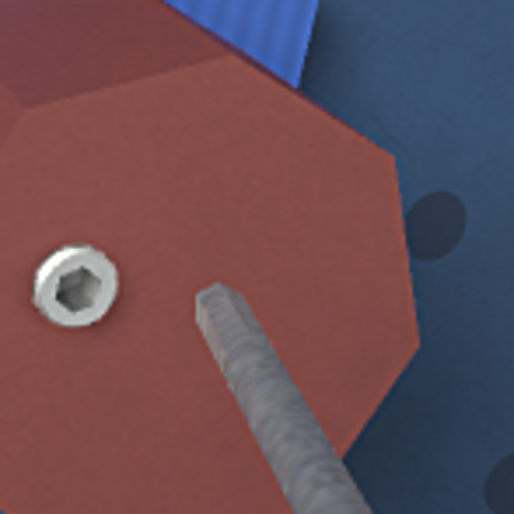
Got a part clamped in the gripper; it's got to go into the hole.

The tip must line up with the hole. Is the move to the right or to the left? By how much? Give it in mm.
1.7 mm left
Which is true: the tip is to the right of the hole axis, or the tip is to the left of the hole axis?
right
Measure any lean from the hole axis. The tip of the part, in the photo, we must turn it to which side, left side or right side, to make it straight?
left
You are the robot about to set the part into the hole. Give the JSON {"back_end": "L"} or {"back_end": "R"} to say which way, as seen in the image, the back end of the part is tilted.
{"back_end": "L"}
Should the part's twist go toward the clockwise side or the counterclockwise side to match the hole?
clockwise
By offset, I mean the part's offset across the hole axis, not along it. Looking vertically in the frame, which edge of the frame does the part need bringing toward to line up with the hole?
The bottom edge
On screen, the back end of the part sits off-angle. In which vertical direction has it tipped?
Up
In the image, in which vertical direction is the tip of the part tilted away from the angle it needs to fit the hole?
Down
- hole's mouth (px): (78, 290)
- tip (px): (217, 305)
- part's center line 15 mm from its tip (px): (263, 388)
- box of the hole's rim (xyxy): [55, 267, 100, 312]
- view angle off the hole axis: 29°
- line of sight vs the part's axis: 23°
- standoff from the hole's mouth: 25.4 mm
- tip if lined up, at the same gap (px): (189, 428)
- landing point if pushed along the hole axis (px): (101, 183)
